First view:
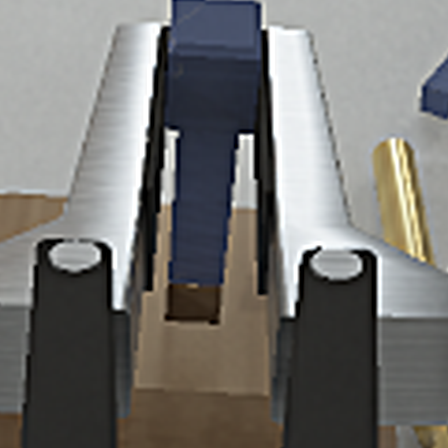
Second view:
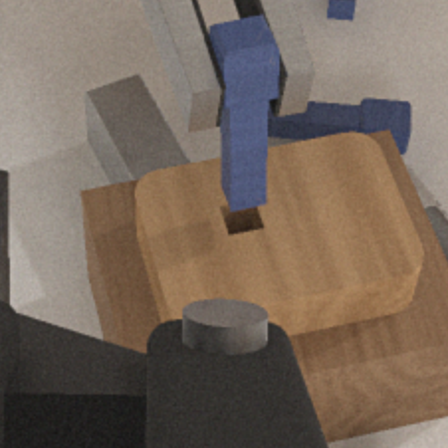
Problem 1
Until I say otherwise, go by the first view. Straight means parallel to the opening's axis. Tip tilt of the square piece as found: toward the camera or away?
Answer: As found, the tip is tilted 8° away from the camera.
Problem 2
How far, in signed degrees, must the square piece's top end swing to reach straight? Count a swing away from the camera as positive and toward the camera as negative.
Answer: +8°
